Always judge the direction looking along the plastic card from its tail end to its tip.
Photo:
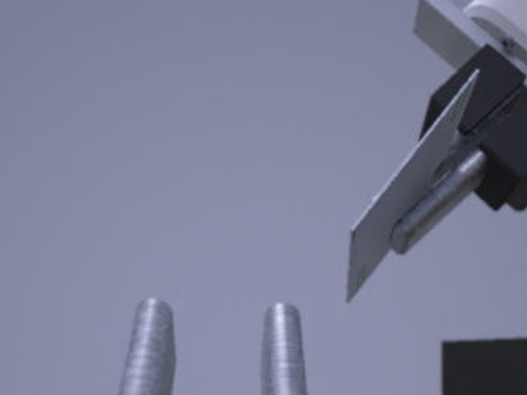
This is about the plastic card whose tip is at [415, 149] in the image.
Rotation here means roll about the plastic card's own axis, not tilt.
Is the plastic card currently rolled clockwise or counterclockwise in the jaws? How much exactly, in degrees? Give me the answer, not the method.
Clockwise, 9°
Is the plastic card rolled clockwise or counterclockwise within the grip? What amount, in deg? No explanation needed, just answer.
Clockwise, 9°
